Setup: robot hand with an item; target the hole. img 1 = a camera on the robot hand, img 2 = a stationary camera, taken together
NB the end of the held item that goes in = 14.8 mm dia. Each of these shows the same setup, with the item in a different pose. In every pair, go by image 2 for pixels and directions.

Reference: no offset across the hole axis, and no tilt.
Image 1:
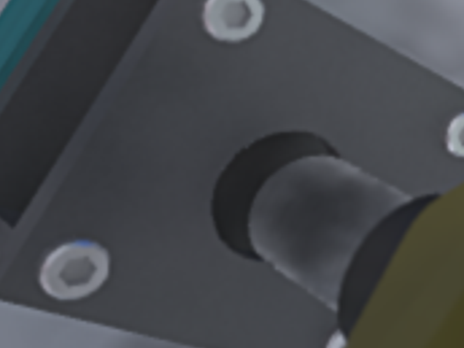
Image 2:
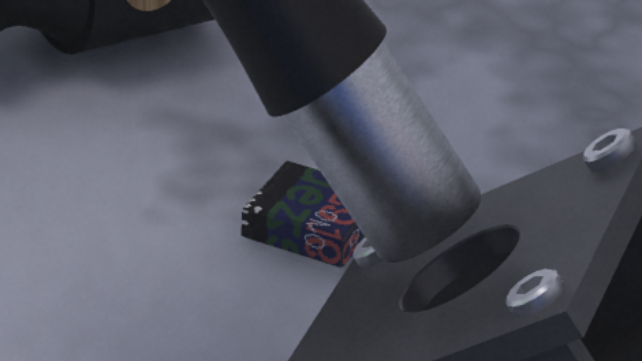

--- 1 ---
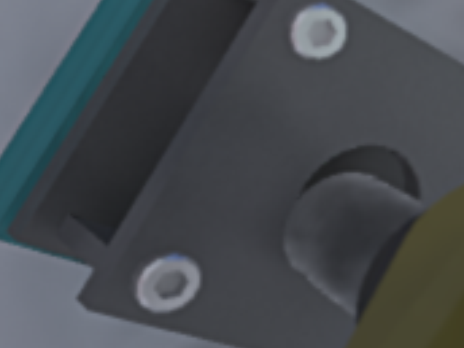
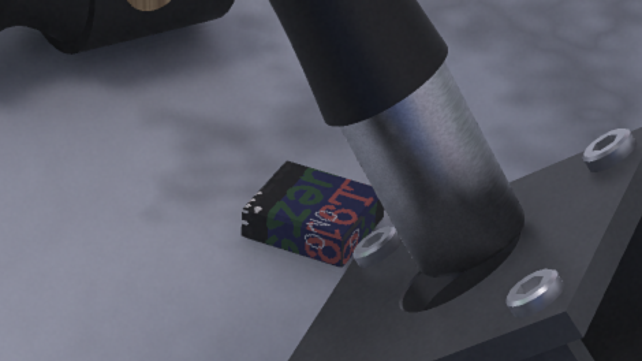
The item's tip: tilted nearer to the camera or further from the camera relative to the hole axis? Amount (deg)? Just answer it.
Further, 3.0°

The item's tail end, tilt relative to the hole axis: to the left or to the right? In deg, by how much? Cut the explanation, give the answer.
Right, 4.8°
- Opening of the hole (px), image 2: [459, 268]
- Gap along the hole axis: 1.1 mm

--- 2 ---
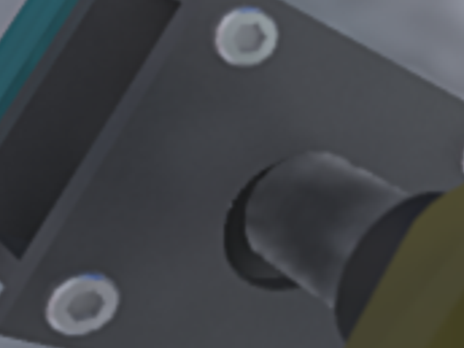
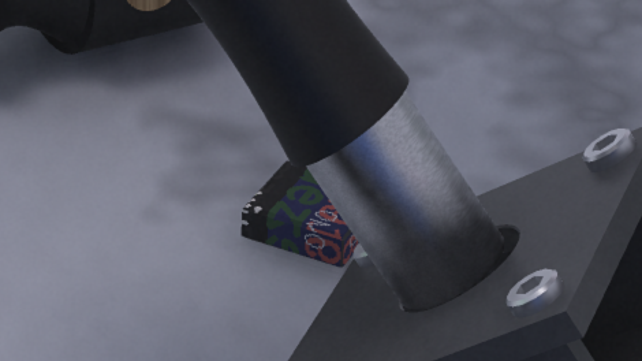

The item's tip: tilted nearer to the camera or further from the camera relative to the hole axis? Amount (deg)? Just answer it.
Nearer, 0.5°

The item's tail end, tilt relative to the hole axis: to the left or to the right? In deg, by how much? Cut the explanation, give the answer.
Left, 0.4°
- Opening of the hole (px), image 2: [459, 268]
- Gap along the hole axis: 0.2 mm

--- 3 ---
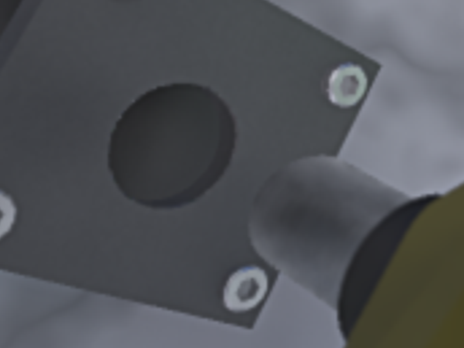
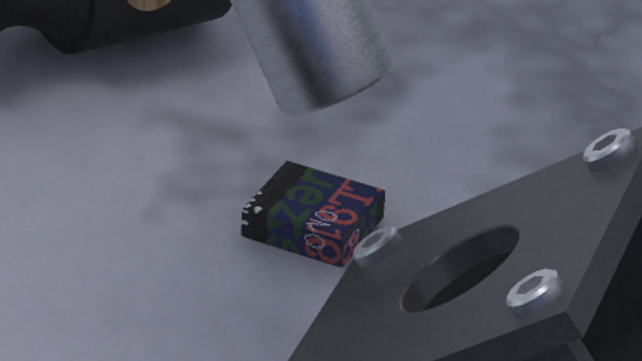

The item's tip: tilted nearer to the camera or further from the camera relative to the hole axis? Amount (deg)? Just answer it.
Nearer, 1.0°

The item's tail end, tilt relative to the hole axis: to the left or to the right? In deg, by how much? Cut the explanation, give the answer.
Right, 9.7°
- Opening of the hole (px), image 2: [459, 268]
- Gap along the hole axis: 26.5 mm

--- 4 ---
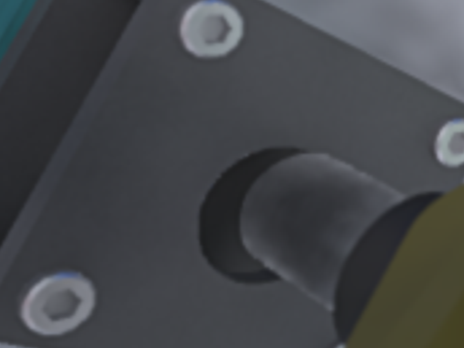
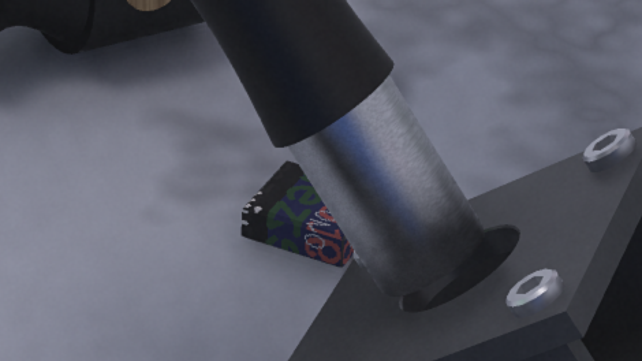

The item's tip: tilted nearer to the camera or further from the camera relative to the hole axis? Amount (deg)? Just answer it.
Nearer, 2.0°

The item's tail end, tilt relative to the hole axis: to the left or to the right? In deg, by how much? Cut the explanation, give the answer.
Right, 1.4°
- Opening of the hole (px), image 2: [459, 268]
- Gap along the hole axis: 2.7 mm

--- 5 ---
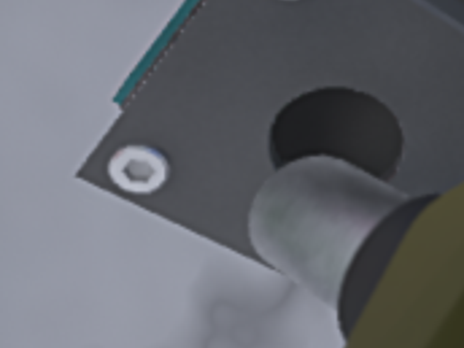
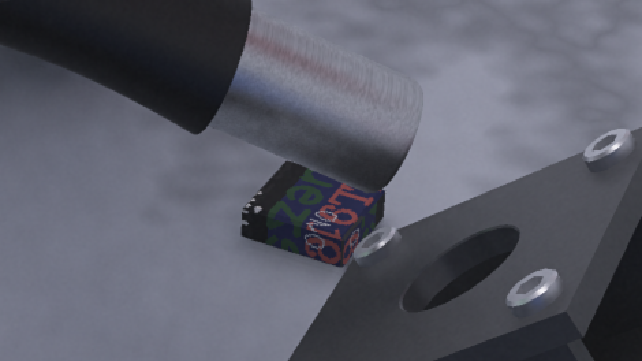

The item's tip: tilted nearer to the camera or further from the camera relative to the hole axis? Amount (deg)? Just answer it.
Further, 5.6°

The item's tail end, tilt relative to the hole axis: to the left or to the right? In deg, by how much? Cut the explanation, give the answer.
Left, 31.1°
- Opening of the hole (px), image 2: [459, 268]
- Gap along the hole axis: 17.9 mm
